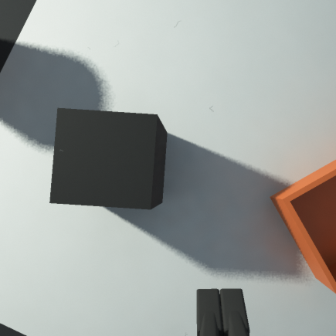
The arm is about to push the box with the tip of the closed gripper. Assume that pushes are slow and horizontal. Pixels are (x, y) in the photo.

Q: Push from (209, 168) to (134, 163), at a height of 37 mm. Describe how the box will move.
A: It slides along with almost no turn.
